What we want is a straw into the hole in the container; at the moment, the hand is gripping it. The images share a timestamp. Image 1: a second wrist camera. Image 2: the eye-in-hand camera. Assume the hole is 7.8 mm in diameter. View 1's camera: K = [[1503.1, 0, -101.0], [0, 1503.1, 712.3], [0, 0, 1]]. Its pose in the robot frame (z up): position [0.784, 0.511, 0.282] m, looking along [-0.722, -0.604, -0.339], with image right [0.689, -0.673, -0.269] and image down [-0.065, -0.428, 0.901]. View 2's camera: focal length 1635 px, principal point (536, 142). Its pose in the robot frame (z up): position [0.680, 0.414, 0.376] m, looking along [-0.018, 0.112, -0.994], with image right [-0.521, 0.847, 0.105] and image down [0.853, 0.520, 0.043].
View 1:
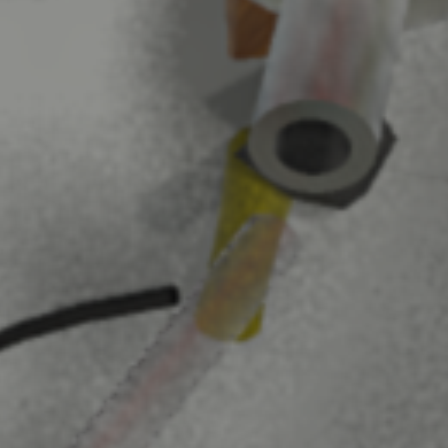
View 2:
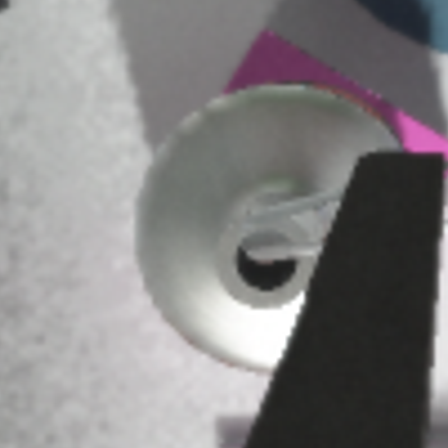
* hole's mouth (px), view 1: (311, 147)
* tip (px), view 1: (274, 238)
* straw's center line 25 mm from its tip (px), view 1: (133, 415)
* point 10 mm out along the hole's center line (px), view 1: (294, 225)
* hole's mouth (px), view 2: (266, 260)
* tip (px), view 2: (264, 235)
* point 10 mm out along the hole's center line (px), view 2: (261, 269)
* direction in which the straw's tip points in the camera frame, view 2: [-0.44, 0.11, 0.89]
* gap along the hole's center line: 0.0088 m
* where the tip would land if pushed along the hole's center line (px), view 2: (268, 228)
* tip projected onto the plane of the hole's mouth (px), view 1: (290, 170)
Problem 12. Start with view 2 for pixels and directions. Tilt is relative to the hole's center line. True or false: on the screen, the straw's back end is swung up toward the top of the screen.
True
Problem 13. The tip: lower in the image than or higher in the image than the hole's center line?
higher
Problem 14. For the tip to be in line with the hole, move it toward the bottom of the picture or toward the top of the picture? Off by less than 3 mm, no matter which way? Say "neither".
down
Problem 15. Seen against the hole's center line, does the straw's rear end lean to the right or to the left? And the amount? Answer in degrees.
right, 20°
